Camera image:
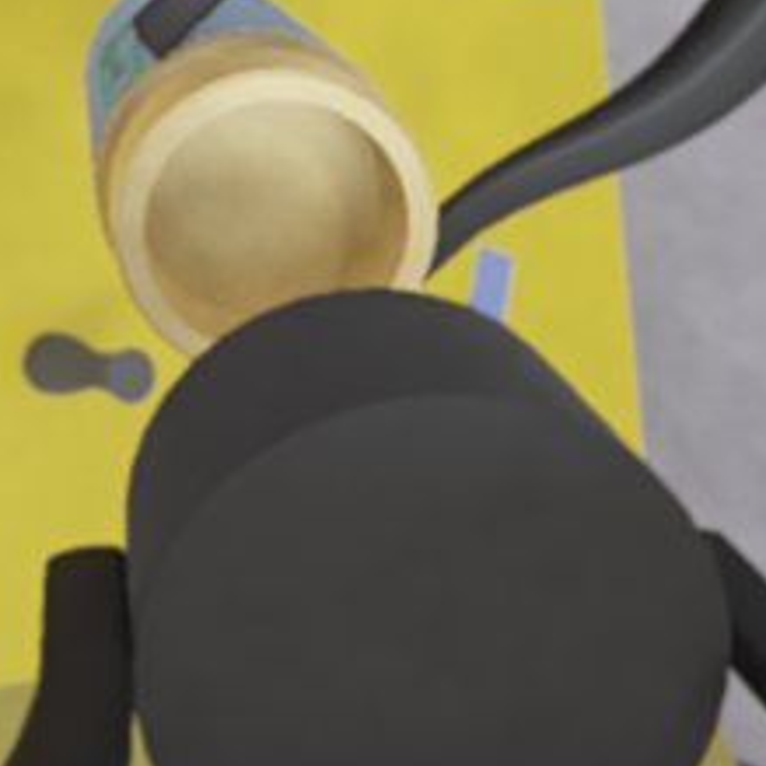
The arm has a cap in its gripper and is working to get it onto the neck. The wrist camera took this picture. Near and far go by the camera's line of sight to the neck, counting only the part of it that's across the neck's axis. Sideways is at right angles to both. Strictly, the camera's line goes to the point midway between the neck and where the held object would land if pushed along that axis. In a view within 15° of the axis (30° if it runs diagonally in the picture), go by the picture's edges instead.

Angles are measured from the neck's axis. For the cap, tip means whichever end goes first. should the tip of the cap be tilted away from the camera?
no
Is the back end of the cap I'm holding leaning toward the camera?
Yes.
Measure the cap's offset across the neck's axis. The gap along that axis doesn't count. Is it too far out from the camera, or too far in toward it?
Too far out from the camera, 13.0 mm.
